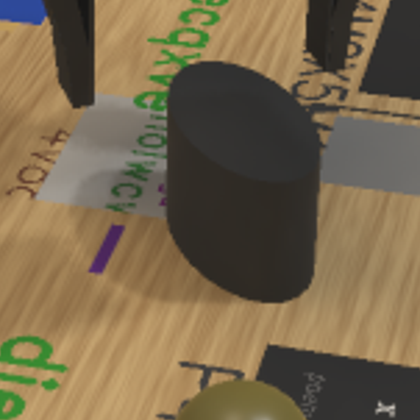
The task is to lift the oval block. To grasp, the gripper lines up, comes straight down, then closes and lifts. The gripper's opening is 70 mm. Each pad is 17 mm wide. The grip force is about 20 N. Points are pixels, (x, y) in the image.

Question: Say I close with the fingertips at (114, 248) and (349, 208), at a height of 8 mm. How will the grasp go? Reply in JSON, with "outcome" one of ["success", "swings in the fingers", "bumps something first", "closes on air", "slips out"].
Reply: {"outcome": "success"}
